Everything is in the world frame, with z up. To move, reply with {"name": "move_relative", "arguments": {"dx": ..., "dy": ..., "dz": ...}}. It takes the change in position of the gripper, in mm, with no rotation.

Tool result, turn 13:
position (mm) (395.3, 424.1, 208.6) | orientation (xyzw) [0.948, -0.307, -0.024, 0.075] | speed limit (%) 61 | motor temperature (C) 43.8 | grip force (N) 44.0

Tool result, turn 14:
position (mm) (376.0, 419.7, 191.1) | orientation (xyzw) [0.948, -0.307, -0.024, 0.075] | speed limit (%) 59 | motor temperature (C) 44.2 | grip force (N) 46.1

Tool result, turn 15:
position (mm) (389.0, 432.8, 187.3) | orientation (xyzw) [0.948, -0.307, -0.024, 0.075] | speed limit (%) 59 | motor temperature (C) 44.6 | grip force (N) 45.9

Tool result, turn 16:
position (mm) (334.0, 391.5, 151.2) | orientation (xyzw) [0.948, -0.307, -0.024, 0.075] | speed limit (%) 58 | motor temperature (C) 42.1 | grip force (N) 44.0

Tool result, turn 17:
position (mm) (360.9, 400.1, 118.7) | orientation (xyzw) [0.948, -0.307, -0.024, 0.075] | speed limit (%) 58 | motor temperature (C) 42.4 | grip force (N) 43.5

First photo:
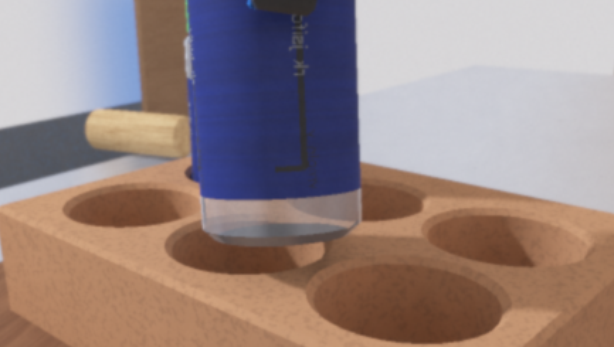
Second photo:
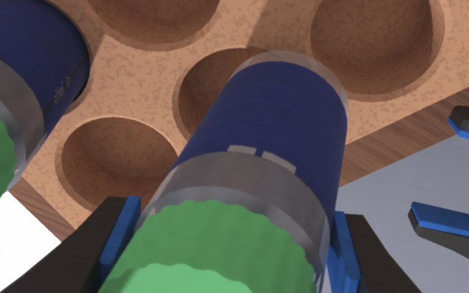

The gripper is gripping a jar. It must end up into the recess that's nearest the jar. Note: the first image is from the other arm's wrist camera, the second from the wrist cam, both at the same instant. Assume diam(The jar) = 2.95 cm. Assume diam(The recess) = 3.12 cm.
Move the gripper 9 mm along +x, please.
{"name": "move_relative", "arguments": {"dx": 9.0, "dy": 0.0, "dz": 0.0}}

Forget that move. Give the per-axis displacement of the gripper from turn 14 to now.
(-15.1, -19.6, -72.4)

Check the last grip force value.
43.5 N

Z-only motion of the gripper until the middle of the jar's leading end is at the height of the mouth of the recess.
{"name": "move_relative", "arguments": {"dx": 0.0, "dy": 0.0, "dz": -5.1}}
